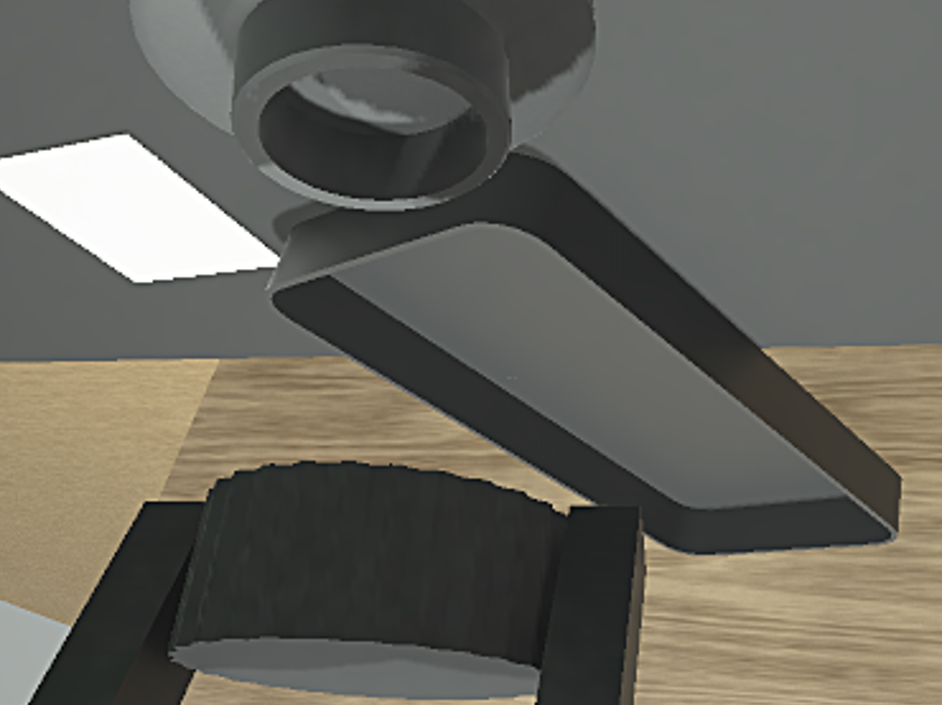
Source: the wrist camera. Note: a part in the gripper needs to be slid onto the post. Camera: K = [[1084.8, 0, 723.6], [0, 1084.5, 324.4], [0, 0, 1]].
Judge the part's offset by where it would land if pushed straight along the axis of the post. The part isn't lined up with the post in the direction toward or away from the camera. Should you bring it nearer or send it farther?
Nearer
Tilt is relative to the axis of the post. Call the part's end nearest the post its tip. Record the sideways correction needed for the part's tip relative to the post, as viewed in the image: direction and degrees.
Left, 9°
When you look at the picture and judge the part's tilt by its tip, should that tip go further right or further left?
The tip should go further left.
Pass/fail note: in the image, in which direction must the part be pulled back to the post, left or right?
Left
